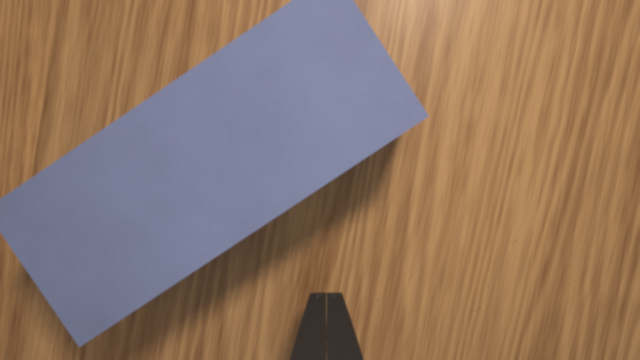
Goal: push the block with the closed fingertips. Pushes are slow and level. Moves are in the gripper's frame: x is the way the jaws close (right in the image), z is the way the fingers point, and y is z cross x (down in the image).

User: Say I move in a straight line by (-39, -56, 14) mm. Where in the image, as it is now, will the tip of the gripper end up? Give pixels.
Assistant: (227, 165)

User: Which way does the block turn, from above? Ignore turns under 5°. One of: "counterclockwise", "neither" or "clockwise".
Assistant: neither
